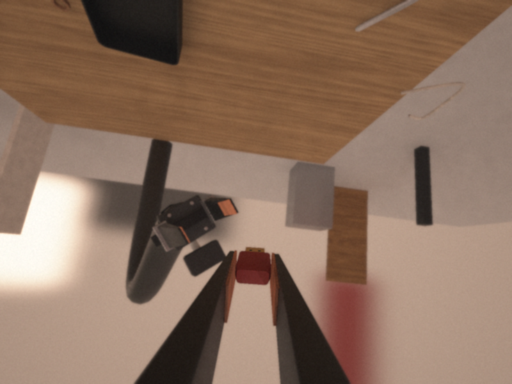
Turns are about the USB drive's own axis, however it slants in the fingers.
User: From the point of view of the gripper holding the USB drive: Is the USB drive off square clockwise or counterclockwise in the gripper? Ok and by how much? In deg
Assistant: 0°
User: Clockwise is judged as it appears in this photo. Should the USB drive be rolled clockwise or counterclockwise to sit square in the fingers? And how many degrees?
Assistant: 0°
